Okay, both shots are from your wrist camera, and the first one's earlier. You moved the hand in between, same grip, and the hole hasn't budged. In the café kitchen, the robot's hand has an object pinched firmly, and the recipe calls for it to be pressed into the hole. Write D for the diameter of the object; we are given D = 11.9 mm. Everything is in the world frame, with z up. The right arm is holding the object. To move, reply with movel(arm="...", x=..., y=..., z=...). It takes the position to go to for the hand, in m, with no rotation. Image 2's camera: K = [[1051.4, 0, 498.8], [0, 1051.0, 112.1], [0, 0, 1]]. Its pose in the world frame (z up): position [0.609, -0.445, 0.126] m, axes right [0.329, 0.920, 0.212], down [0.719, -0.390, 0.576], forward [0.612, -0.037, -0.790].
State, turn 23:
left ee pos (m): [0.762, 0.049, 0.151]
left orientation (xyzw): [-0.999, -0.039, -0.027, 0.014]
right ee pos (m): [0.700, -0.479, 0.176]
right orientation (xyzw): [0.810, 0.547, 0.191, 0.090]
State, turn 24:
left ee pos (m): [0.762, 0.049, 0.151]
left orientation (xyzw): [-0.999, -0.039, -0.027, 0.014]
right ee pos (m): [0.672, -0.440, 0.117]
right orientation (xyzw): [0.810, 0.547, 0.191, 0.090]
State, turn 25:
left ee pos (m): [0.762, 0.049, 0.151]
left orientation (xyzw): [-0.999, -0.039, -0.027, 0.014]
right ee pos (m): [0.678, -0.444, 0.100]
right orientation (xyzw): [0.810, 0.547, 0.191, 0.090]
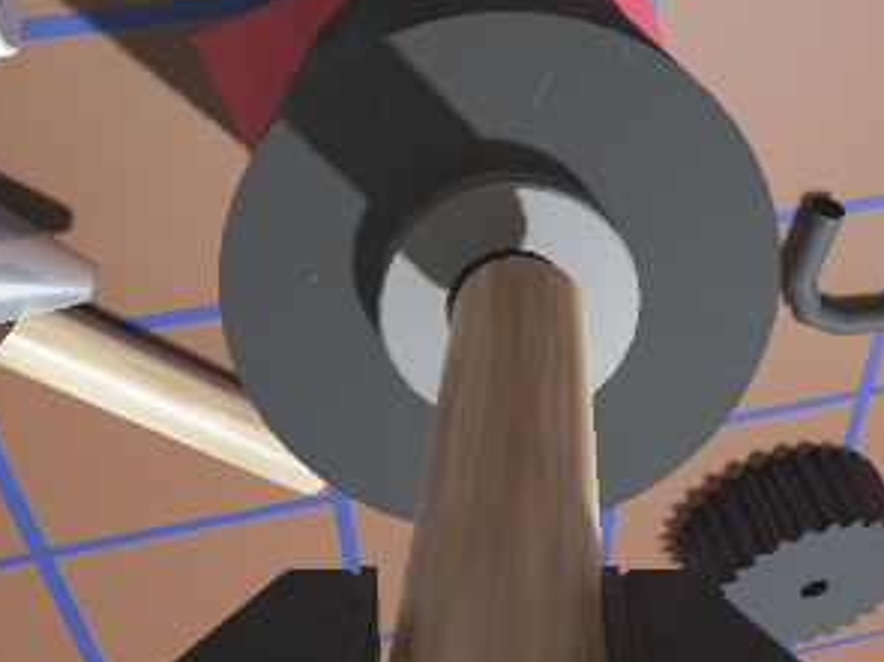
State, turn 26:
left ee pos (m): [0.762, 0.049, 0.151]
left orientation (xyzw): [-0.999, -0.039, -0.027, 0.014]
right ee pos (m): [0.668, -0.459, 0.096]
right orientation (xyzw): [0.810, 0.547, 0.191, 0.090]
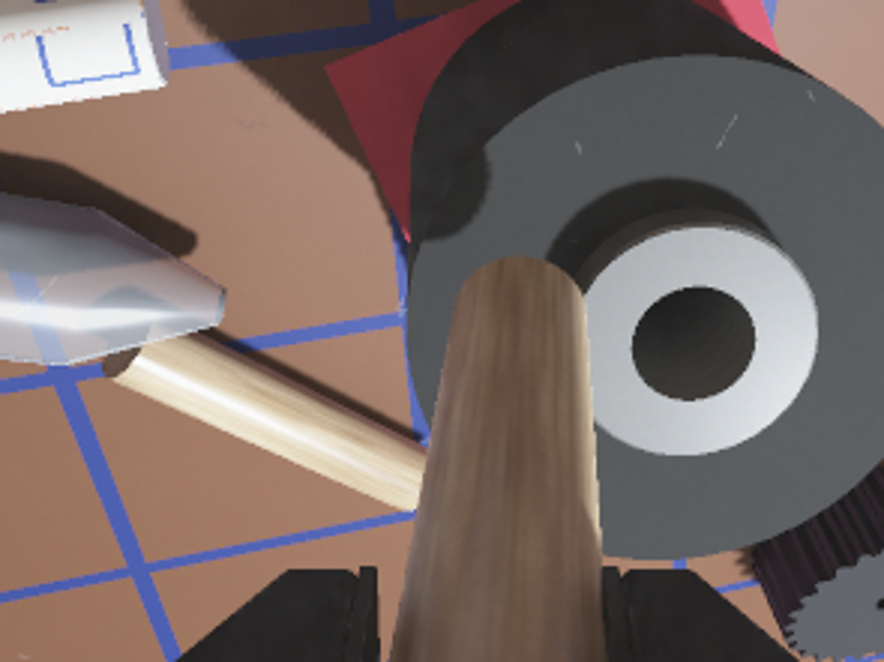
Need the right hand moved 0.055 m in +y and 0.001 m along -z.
movel(arm="right", x=0.668, y=-0.404, z=0.095)
